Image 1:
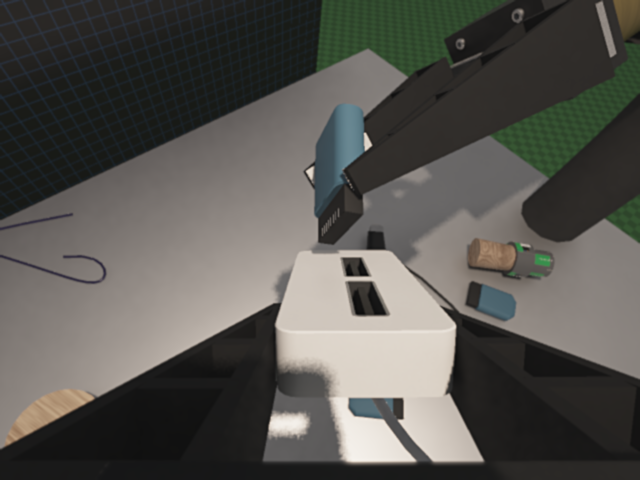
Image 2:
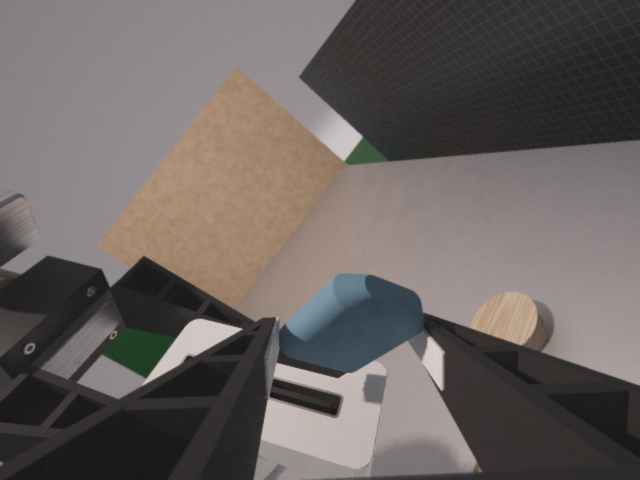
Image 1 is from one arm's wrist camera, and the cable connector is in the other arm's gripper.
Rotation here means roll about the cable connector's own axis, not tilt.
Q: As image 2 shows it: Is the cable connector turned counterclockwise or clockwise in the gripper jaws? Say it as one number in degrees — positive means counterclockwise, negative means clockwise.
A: -3

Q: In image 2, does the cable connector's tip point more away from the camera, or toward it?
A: away
